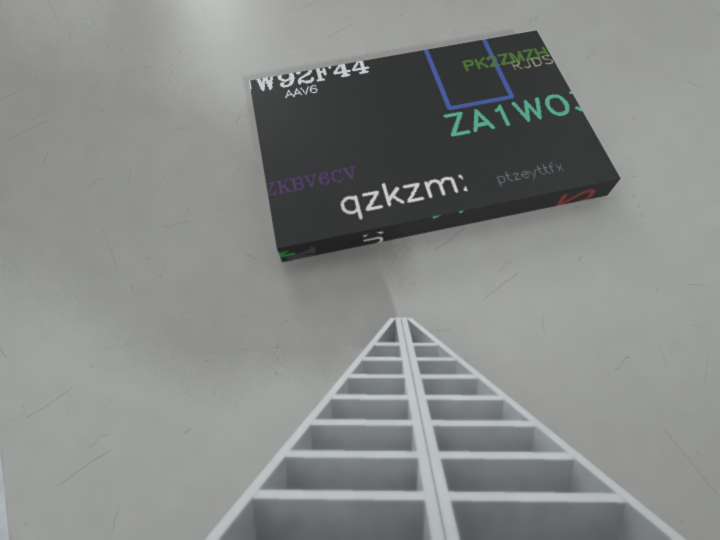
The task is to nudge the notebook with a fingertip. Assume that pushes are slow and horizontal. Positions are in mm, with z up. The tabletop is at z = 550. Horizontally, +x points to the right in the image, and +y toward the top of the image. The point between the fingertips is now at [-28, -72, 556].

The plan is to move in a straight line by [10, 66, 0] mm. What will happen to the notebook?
It slides along with almost no turn.
